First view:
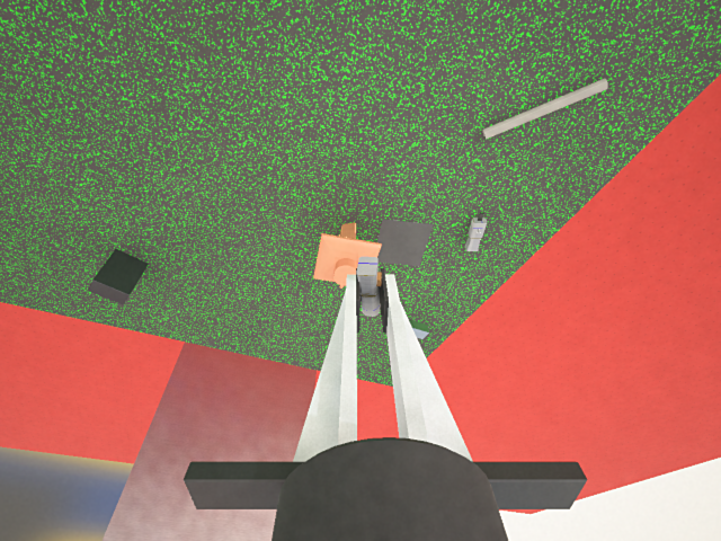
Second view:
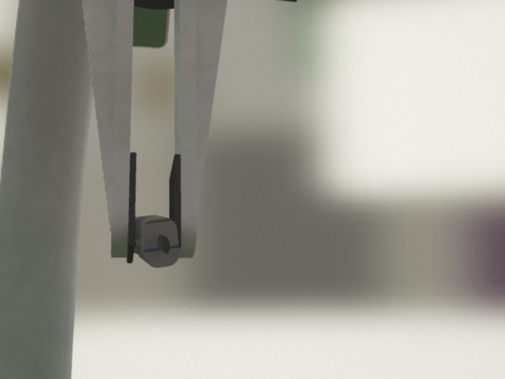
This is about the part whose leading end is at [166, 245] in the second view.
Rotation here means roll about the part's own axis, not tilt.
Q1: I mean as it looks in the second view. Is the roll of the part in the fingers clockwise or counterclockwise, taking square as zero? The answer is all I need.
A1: Counterclockwise
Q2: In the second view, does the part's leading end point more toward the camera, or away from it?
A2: Toward
